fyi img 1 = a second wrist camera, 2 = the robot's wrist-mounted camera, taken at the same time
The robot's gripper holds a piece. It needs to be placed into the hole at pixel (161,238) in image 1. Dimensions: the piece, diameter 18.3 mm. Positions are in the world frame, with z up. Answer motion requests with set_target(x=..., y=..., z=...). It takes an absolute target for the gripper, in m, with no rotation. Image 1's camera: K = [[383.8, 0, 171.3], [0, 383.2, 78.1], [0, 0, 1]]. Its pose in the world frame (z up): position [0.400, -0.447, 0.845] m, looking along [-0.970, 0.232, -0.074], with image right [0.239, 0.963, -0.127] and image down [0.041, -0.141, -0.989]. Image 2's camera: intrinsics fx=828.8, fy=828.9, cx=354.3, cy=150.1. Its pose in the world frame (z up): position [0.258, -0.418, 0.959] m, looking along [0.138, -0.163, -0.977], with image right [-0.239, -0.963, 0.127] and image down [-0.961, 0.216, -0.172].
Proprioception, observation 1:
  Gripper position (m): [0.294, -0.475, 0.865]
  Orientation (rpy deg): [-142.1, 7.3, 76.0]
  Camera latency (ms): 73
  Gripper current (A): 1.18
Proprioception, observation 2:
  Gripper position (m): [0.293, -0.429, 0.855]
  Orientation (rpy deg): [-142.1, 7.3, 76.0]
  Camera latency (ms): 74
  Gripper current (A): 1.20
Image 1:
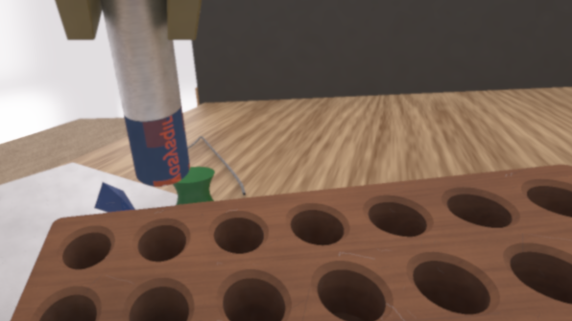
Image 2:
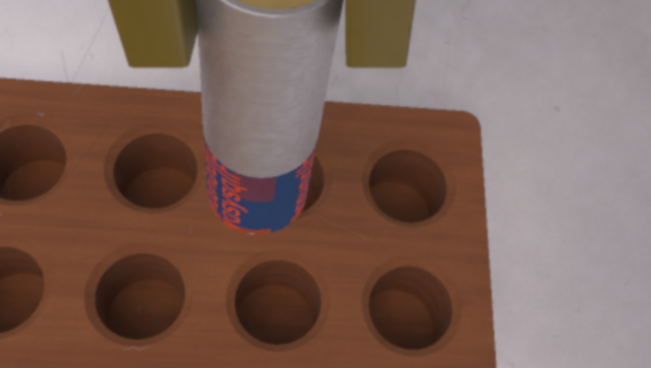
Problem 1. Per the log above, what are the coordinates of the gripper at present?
[0.293, -0.429, 0.855]
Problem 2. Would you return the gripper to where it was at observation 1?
set_target(x=0.294, y=-0.475, z=0.865)
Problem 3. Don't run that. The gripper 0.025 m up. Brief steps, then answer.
Now at [0.293, -0.429, 0.855]
Move by [0.000, 0.000, 0.025]
x: 0.293 + 0.000 = 0.293
y: -0.429 + 0.000 = -0.429
z: 0.855 + 0.025 = 0.880
So: set_target(x=0.293, y=-0.429, z=0.880)
